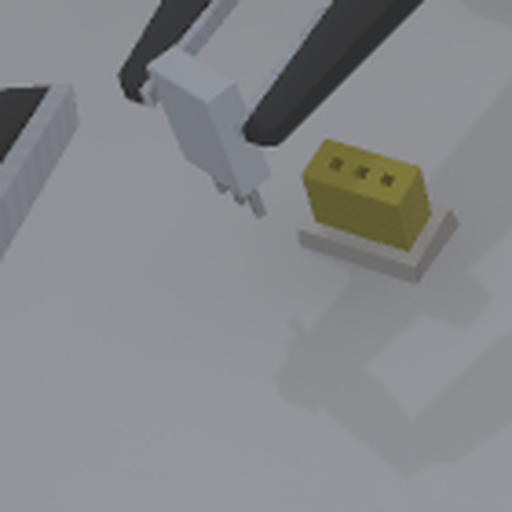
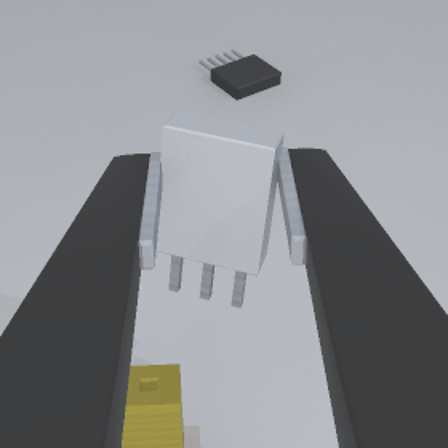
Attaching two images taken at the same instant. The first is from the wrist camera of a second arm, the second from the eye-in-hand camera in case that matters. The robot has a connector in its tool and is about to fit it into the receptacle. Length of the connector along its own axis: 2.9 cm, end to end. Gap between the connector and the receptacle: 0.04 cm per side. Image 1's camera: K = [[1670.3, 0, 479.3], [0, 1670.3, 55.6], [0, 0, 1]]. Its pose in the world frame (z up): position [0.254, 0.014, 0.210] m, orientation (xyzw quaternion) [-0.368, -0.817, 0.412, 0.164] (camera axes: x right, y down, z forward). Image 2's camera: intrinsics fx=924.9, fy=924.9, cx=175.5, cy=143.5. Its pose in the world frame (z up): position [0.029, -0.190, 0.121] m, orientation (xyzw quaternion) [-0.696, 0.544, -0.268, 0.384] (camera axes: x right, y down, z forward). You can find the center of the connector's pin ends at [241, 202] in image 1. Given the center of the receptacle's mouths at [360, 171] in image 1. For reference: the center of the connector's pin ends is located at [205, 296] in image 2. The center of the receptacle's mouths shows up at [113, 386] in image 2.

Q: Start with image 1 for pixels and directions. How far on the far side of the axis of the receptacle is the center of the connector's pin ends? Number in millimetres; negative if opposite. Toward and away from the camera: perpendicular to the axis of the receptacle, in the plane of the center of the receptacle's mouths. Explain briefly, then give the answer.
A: Image 1: tip at [241, 202], receptacle at [360, 171]
Image 2: tip at [205, 296], receptacle at [113, 386]
Let g be the gap along the axis, d the offset away from image 1's camera, and s the offset to the right in image 1
s ≈ -20.8 mm
In image 1 it looks 0.3 mm out along the axis: 0.65 g + 0.76 d + 0.04 s = 0.3
In image 2 it looks 11.9 mm out along the axis: 0.79 g - 0.49 d - 0.36 s = 11.9
Solving: g = 4.3 mm, d = -2.1 mm
So: -2.1

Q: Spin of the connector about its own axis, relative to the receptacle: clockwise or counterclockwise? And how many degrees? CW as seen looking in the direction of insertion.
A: 18° clockwise

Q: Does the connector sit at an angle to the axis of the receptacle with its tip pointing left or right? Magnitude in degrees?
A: 2° right

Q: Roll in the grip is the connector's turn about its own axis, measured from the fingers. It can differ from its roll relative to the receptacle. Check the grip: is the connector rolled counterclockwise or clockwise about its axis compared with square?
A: Clockwise

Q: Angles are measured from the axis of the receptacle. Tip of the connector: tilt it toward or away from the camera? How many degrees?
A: Away, 8°

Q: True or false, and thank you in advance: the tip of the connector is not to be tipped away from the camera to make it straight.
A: False

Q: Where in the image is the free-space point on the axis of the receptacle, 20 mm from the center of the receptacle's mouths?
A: [340, 95]

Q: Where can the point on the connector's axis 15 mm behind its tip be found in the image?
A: [216, 138]

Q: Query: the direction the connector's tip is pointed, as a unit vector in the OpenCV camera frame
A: [0.19, 0.75, 0.63]

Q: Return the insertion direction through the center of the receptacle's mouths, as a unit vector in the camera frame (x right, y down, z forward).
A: [0.12, 0.68, 0.73]

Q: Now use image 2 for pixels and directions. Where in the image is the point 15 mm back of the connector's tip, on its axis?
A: [214, 215]

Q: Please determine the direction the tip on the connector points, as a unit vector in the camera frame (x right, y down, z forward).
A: [-0.07, 0.88, 0.46]

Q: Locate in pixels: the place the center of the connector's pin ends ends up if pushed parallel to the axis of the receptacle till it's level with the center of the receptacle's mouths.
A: [206, 318]

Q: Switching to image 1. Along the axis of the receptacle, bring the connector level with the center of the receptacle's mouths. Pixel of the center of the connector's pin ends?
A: [247, 216]

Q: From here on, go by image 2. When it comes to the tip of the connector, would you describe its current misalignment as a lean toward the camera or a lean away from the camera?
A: Away
